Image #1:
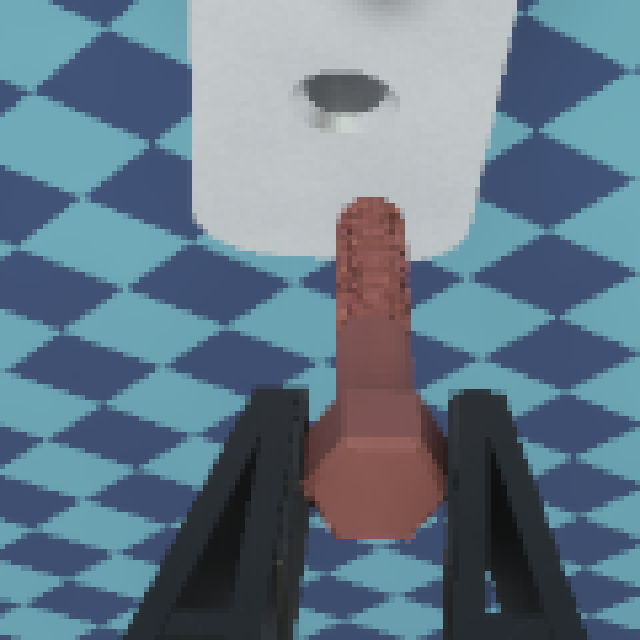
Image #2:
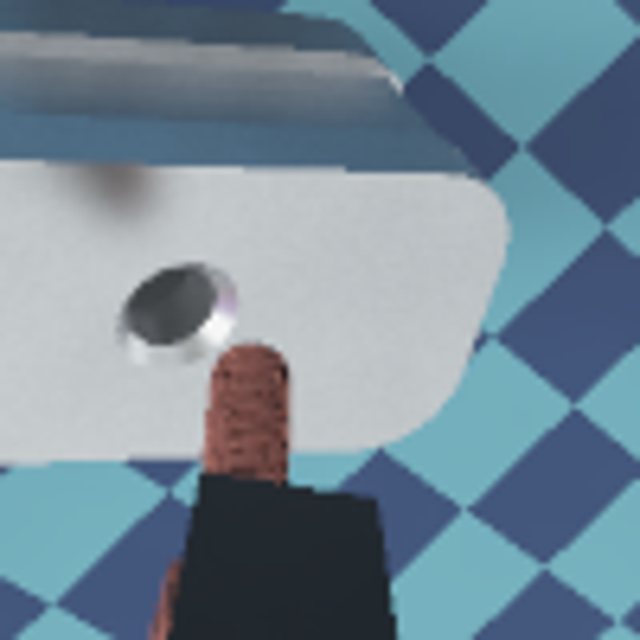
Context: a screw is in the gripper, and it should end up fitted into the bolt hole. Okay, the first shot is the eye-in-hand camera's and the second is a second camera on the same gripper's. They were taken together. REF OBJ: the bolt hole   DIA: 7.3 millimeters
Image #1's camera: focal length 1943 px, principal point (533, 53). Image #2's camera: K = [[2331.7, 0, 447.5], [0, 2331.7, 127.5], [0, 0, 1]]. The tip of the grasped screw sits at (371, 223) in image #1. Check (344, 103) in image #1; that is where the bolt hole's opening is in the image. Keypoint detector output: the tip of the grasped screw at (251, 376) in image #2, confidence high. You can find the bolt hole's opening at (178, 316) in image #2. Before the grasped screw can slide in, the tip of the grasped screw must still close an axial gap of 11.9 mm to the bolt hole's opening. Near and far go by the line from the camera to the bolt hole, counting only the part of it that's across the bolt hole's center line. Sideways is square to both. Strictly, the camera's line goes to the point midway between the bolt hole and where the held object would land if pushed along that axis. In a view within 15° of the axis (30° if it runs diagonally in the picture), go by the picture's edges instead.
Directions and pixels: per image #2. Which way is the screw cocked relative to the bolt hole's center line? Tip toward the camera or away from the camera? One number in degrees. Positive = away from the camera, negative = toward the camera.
18
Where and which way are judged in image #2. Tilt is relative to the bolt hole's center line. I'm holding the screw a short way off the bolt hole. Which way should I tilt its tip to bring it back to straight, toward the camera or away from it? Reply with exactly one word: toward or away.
toward
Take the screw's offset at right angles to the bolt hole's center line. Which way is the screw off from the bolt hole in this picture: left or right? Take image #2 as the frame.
right
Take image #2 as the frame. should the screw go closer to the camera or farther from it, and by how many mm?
farther from the camera, 2.0 mm
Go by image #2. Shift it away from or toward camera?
Away
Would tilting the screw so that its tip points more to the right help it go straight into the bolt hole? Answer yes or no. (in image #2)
no
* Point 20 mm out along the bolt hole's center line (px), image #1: (330, 302)
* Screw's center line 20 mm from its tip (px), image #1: (374, 371)
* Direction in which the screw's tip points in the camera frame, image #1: [-0.09, -0.49, 0.87]
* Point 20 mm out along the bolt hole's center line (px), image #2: (277, 479)
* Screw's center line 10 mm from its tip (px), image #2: (246, 452)
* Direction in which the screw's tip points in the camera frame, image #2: [-0.04, -0.42, 0.91]
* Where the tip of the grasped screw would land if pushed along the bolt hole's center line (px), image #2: (193, 284)
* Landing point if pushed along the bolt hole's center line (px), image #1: (377, 108)
